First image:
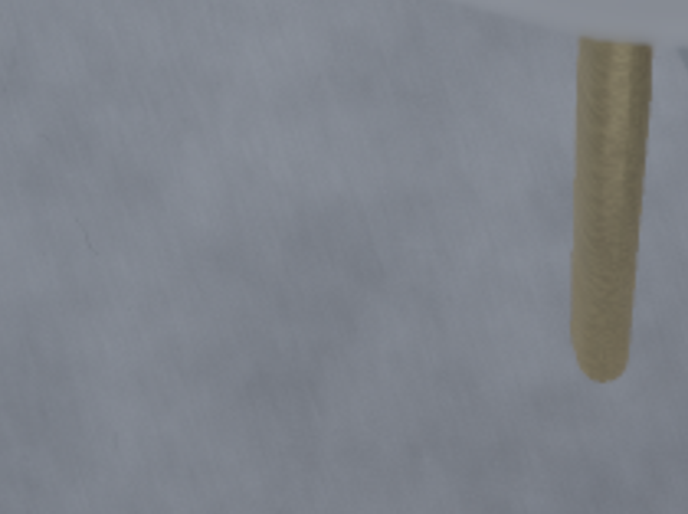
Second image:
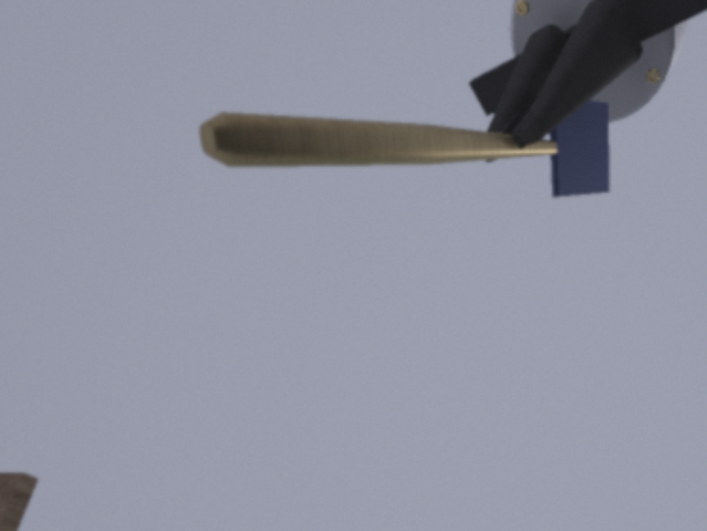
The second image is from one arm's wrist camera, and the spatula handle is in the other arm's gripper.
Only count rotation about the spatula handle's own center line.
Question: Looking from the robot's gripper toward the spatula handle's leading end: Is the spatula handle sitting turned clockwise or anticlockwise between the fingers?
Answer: anticlockwise

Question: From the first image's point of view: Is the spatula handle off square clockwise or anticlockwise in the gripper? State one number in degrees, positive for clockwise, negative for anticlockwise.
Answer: -15

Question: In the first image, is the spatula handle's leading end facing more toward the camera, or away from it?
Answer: away

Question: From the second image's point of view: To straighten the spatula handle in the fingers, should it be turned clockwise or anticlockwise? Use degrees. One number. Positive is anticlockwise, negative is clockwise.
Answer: 15

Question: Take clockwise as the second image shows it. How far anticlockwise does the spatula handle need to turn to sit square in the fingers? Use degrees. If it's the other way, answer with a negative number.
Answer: 15
